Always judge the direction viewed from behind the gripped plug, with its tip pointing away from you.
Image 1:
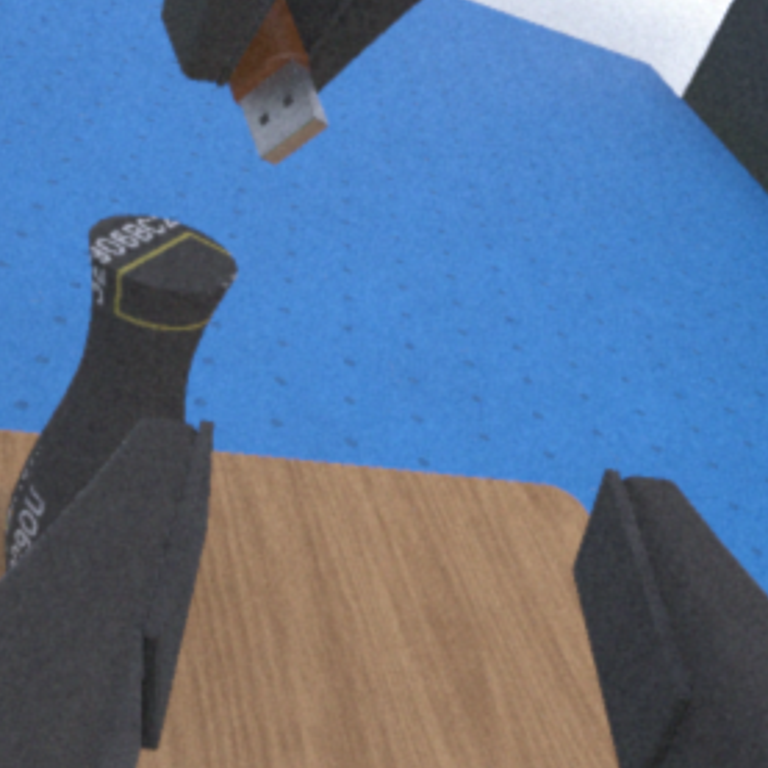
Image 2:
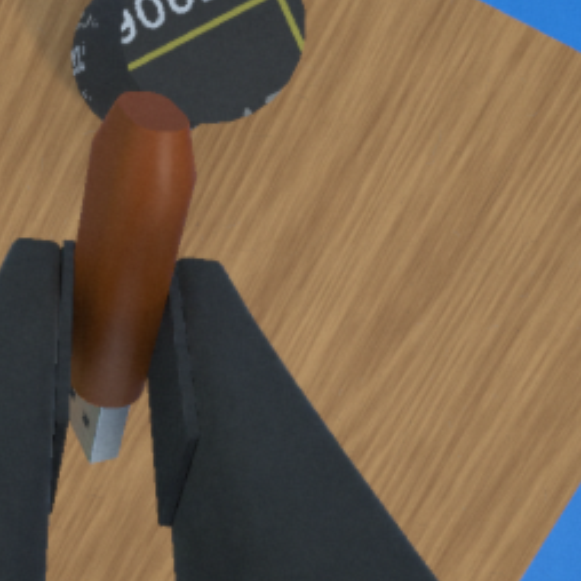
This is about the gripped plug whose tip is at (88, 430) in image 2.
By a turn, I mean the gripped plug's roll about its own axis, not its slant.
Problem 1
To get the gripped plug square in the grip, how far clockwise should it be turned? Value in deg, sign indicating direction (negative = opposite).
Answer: 22.6
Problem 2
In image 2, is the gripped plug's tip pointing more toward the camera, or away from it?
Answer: Away
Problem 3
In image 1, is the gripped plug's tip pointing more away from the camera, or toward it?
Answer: Toward
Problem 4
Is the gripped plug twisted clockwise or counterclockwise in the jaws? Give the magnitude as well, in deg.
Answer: 22.6 degrees counterclockwise
